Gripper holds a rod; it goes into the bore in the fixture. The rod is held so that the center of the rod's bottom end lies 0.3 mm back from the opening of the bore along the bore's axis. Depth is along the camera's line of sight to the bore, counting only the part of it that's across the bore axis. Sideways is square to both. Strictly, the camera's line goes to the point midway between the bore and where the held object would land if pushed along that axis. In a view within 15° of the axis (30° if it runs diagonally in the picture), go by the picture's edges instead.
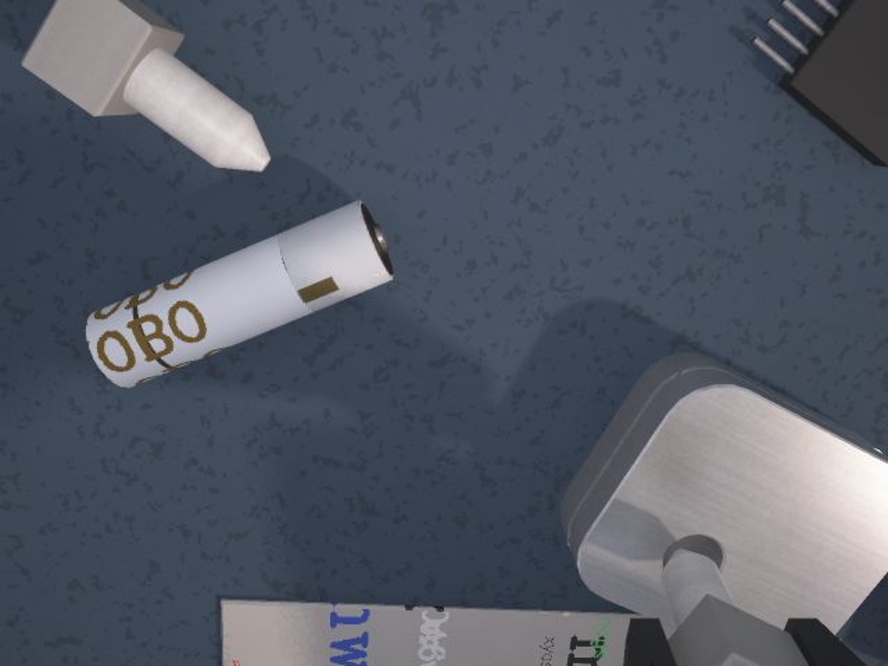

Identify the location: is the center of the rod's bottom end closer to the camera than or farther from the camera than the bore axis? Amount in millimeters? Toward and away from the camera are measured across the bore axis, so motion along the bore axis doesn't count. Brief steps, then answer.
Tip at (680, 555), bore at (693, 562)
Gap along the axis ≈ 0.3 mm
Pushed straight in, it lands at (680, 554)
Its miss has a component of 13.9 px closer to the camera
Scale that way ≈ 4.48 px/mm
Offset = 13.9 / 4.48 = 3.1 mm
=> 3.1 mm closer
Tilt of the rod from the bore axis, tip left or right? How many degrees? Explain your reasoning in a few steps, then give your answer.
Tip at (680, 555)
20 mm back along its center line: (714, 637)
If it were straight, that would be at (727, 633)
The difference has a component of 12.8 px left
At about 6.45 px/mm, that's 12.8 / 6.45 = 2.0 mm
Its rear end leans asin(2.0 / 20) = 6° that way, so its tip points right
=> 6° right
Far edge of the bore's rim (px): (706, 583)
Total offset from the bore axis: 3.4 mm
